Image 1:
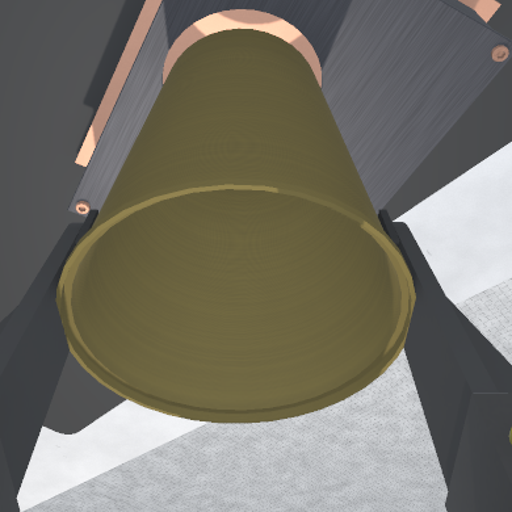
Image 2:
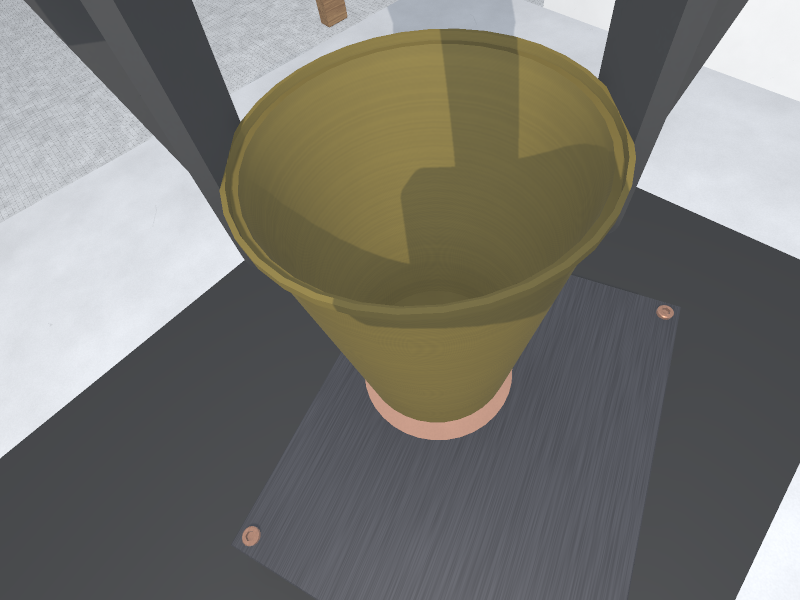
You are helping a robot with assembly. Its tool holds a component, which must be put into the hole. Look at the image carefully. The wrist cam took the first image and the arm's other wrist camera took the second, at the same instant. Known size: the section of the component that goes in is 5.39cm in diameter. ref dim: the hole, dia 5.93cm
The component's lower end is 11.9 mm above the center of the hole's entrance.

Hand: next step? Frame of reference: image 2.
It's lined up and straight, so slide it straight in.
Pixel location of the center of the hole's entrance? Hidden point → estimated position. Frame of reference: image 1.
(242, 86)
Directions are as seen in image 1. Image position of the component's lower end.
(242, 101)
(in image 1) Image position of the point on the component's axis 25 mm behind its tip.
(241, 139)
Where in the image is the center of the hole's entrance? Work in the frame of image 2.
(436, 364)
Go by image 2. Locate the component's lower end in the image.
(435, 350)
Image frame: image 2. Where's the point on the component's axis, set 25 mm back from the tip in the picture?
(432, 319)
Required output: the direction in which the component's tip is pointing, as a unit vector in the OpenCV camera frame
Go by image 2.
[0.11, 0.51, 0.85]
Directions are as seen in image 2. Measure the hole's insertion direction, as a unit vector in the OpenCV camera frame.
[0.11, 0.51, 0.85]
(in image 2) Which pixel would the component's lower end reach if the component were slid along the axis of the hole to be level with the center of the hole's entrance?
(436, 362)
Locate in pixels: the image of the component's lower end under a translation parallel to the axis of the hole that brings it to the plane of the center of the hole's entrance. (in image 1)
(242, 85)
